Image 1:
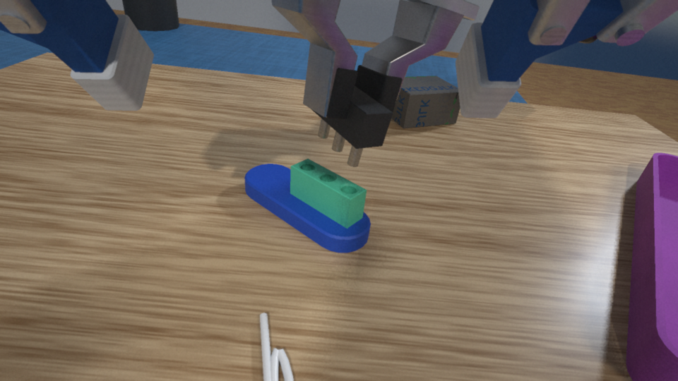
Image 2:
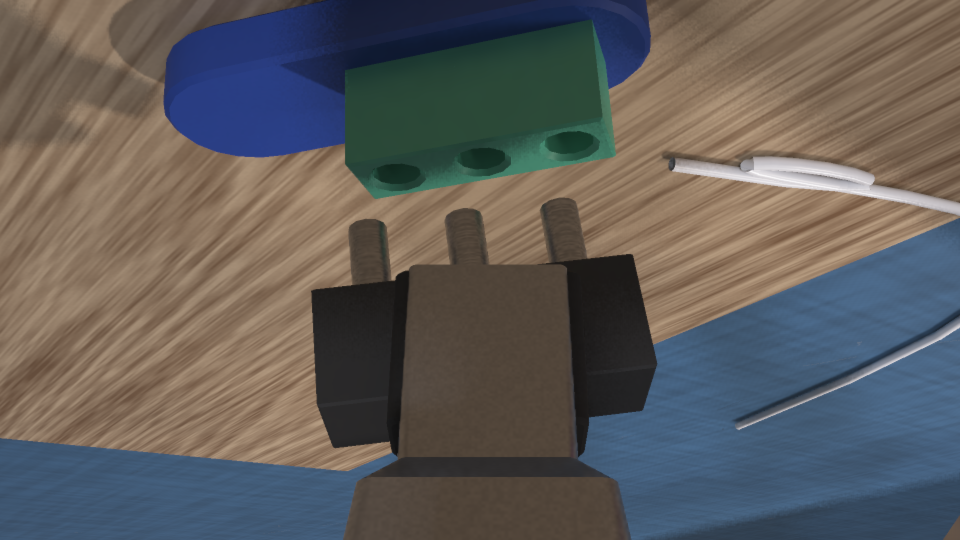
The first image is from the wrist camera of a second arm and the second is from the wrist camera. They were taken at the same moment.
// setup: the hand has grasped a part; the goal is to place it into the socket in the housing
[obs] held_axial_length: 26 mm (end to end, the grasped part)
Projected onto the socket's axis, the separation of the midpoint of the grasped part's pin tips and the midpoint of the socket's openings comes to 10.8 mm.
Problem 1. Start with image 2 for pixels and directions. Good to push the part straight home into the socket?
No. Tilt the part's back end 4° left and 7° away from the camera, pivoting on its leading end. Roll it 16° counterclockwise, as seen from its back end. Shift the part 3 mm right and 6 mm away from the camera. Then push it straight in.
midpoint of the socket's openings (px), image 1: [327, 176]
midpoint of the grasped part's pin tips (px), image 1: [337, 149]
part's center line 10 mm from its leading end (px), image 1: [342, 128]
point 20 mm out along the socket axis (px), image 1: [331, 134]
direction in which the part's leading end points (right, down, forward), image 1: [-0.23, 0.82, 0.53]
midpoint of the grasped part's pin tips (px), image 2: [463, 218]
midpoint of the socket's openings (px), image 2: [481, 162]
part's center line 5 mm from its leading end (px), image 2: [468, 252]
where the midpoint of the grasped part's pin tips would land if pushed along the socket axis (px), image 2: [459, 142]
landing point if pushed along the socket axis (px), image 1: [334, 171]
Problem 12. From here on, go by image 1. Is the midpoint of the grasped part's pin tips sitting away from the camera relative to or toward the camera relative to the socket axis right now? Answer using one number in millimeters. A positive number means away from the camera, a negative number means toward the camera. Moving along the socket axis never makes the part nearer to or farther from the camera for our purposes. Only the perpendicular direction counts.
5
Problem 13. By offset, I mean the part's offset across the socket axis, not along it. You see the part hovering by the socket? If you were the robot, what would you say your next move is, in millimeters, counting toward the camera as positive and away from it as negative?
+5 mm
